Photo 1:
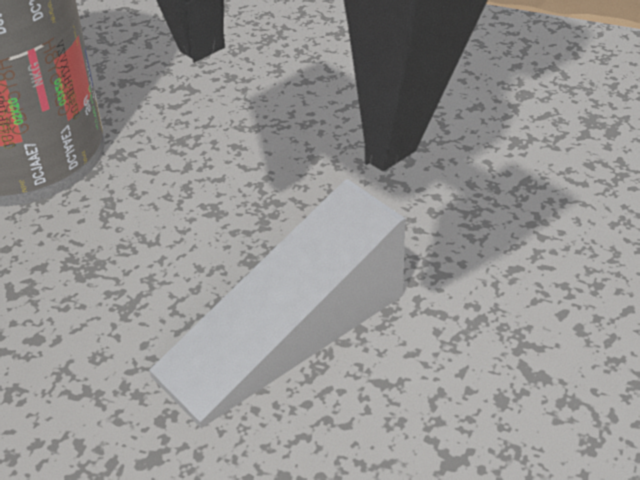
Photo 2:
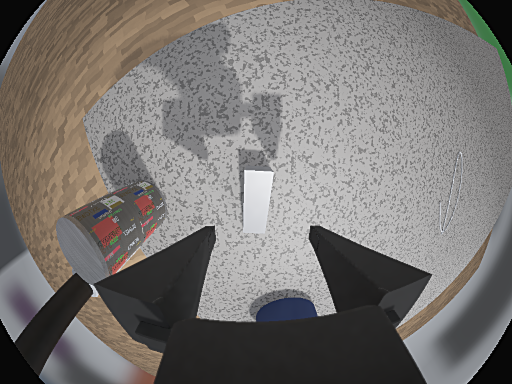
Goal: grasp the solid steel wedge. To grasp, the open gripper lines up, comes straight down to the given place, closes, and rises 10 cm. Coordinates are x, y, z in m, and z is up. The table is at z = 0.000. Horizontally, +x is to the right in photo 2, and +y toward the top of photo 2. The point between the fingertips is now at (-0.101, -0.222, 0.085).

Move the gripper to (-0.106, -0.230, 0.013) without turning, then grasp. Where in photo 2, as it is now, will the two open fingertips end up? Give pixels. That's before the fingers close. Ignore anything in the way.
(224, 206) and (284, 206)

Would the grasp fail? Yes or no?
No

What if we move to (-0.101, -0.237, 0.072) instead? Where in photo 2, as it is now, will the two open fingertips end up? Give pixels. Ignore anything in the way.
(220, 241) and (302, 240)

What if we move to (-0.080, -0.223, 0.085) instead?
(246, 234) and (336, 231)

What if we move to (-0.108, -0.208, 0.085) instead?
(202, 214) and (301, 214)

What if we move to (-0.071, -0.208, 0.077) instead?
(259, 209) and (344, 208)

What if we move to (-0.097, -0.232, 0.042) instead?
(229, 219) and (298, 219)

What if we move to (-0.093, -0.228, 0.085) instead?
(228, 240) and (319, 238)

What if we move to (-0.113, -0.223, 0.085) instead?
(199, 233) and (292, 234)

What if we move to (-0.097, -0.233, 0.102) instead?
(218, 260) and (319, 258)
